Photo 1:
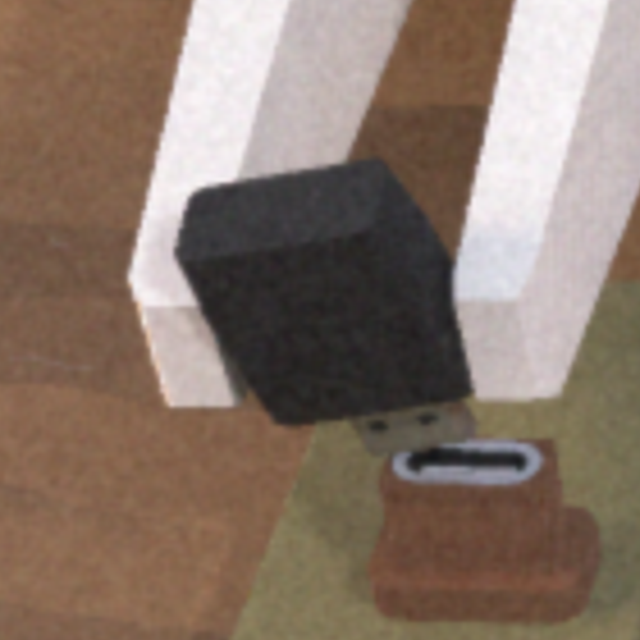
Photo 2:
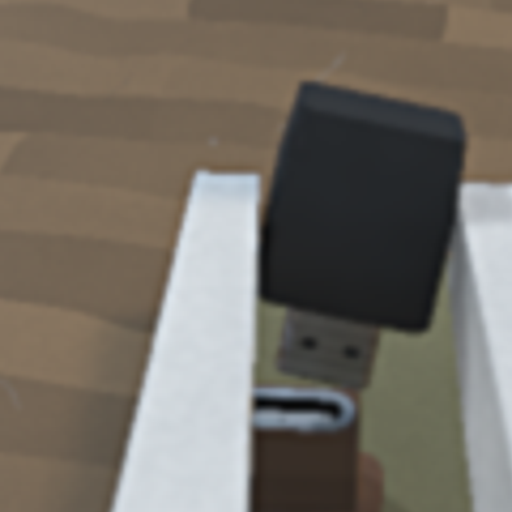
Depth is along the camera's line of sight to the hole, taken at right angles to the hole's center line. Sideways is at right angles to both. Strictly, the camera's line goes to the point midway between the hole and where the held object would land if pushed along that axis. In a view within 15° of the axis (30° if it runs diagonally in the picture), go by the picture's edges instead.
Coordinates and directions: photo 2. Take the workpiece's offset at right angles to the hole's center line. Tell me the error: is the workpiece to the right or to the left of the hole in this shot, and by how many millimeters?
To the right, 2.5 millimeters
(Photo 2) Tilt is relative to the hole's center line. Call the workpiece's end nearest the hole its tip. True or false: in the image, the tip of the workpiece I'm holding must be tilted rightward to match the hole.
True
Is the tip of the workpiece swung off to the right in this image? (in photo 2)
No.
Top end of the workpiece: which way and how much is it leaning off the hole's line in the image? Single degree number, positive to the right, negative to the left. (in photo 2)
12°
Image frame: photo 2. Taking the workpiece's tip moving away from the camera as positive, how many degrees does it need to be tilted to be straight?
10°
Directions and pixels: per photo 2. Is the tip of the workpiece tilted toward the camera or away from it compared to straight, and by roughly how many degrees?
Toward the camera, 10°
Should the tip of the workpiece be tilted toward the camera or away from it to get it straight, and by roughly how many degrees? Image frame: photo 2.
Away from the camera, 10°
